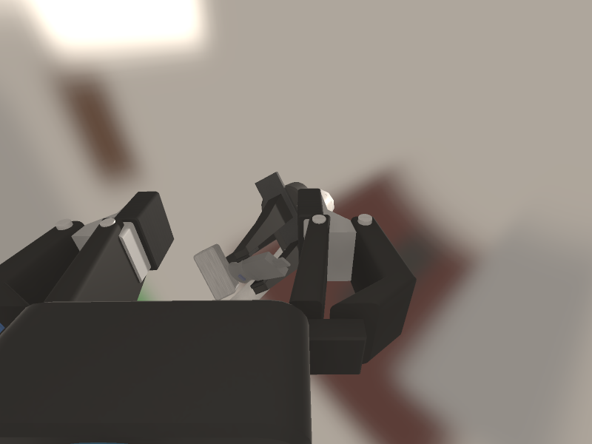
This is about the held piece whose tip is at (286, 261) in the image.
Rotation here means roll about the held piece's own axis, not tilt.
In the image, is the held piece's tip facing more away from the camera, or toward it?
toward
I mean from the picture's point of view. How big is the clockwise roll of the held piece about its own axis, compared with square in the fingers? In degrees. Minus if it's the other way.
-24
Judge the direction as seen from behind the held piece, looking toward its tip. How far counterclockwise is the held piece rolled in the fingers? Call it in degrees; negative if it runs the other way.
-24
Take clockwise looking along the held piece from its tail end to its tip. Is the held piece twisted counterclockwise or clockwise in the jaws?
clockwise
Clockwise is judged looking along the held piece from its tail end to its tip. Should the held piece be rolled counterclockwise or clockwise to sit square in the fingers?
counterclockwise
